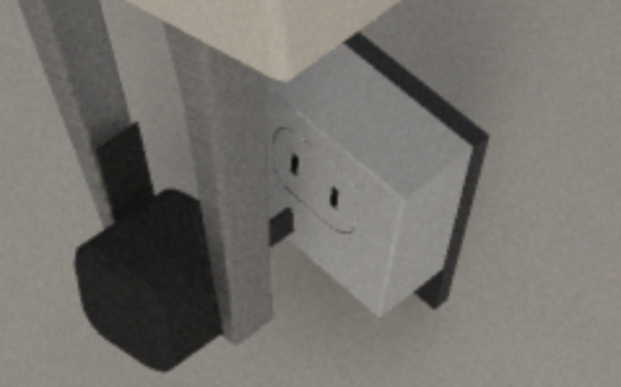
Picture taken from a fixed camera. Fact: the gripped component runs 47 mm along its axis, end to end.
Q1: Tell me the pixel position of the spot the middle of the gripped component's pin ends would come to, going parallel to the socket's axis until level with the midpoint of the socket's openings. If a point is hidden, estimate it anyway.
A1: (310, 178)
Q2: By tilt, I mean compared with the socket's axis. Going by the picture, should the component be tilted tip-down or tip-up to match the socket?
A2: tip-up
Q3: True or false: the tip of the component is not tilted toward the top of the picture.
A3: True
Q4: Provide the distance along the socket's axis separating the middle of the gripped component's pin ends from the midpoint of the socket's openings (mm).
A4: 11.9 mm
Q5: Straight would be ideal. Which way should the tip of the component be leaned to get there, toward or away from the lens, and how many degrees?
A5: Toward the lens, 4°
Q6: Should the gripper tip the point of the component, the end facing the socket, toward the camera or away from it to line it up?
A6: Toward the camera
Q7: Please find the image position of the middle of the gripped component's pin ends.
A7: (272, 206)
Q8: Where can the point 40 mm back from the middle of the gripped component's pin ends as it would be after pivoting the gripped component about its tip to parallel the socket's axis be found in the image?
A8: (140, 305)
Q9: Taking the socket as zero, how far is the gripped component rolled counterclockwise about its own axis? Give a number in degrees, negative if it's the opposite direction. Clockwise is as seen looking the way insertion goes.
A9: 16
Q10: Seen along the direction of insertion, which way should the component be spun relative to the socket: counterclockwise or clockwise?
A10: It should be spun clockwise.
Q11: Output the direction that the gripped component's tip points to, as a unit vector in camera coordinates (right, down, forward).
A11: [0.75, -0.53, 0.39]
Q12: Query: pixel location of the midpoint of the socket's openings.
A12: (314, 181)
